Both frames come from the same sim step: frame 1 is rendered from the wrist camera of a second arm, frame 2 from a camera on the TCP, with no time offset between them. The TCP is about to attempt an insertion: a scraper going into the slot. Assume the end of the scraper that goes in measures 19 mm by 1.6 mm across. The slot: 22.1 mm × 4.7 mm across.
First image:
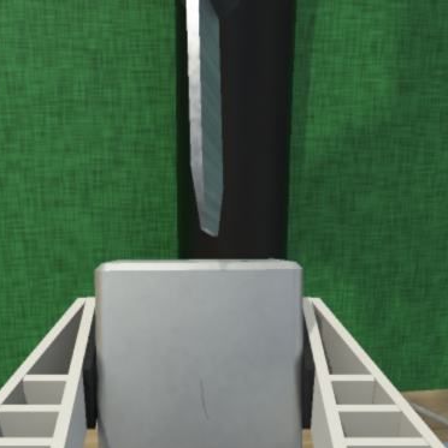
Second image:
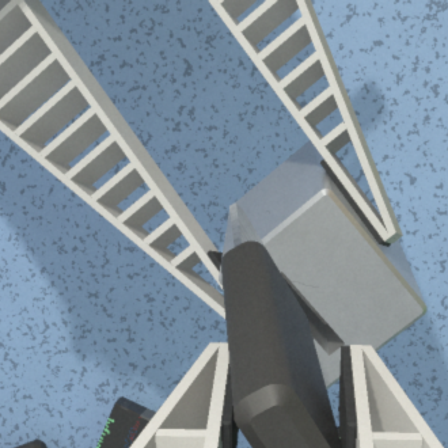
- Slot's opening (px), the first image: (231, 260)
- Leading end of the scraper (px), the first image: (209, 232)
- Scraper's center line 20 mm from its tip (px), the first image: (206, 96)
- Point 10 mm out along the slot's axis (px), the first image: (230, 202)
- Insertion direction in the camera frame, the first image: [0.01, 0.99, 0.11]
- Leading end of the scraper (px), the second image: (253, 230)
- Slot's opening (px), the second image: (306, 314)
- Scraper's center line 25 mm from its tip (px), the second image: (261, 272)
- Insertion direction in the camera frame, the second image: [-0.03, -0.40, 0.92]
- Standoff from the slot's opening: 4.5 mm
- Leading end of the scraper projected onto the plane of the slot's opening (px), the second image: (254, 225)
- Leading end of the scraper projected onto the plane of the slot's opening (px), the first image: (209, 263)
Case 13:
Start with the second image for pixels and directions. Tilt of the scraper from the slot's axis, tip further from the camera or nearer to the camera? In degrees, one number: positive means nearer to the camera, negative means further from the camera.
4
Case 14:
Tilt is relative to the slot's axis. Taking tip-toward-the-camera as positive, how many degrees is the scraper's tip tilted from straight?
4 degrees
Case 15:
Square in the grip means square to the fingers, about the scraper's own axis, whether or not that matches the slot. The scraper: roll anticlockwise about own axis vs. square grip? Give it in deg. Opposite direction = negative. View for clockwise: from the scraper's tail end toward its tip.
30
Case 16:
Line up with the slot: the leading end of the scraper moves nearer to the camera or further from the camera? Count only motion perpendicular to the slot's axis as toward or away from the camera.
Further
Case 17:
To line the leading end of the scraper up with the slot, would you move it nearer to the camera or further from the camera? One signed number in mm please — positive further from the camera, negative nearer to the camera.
20.4
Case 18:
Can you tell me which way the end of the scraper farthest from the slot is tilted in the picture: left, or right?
Right
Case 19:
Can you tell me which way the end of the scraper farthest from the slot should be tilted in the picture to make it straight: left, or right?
Left
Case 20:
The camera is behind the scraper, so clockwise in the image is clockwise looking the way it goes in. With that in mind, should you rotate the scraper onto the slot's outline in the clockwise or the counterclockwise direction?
Rotate it in the counterclockwise direction.
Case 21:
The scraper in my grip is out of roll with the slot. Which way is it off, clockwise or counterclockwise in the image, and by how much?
Clockwise, by 11°.
